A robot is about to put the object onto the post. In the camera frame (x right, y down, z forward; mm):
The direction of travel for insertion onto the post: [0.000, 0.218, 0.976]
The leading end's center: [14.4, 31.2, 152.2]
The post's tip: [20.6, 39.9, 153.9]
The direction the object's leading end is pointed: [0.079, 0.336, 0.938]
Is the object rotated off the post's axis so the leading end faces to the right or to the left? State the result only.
right
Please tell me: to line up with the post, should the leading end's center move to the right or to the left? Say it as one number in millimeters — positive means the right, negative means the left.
6.2
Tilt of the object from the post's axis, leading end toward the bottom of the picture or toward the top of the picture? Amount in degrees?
7° down
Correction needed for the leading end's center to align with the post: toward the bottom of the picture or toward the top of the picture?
down
